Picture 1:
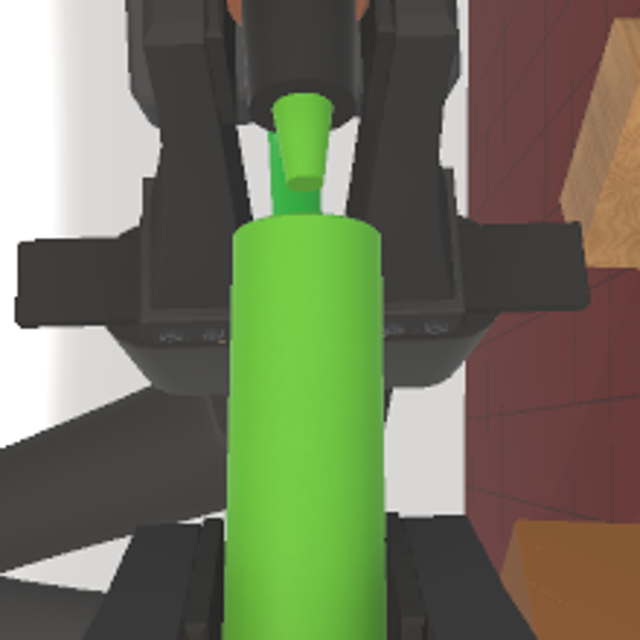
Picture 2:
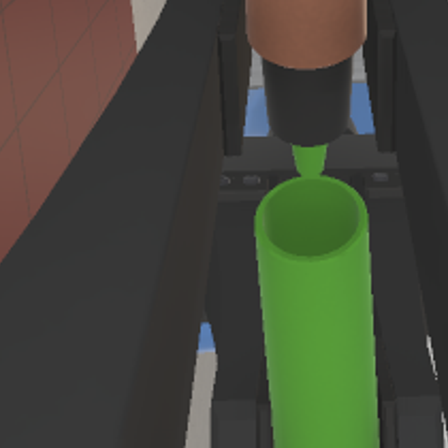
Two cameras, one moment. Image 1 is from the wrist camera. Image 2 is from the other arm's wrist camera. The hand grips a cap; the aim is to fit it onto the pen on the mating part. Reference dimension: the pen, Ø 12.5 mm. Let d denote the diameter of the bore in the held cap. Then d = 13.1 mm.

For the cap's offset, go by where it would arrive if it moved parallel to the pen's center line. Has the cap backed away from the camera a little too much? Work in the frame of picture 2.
No

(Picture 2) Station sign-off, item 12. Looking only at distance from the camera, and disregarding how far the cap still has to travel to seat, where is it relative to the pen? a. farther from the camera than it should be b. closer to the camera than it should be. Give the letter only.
b

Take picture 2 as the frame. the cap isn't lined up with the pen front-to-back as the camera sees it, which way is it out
forward, toward the camera

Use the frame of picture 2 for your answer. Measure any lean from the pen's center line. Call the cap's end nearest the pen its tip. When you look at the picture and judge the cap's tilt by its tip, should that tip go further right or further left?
The tip should go further right.

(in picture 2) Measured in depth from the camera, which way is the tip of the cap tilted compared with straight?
Away from the camera

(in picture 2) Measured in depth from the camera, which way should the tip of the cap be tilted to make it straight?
Toward the camera
